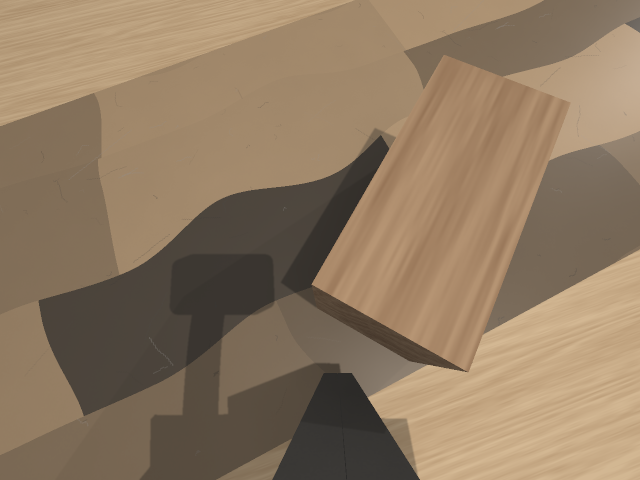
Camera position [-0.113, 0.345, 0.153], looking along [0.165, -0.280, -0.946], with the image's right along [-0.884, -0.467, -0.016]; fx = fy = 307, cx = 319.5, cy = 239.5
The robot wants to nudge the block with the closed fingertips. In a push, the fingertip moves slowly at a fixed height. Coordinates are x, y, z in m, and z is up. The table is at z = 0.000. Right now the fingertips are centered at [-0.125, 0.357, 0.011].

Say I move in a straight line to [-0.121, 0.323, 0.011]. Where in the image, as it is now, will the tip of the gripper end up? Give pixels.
[363, 307]

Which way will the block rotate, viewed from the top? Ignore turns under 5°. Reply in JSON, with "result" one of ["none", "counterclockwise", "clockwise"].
{"result": "none"}
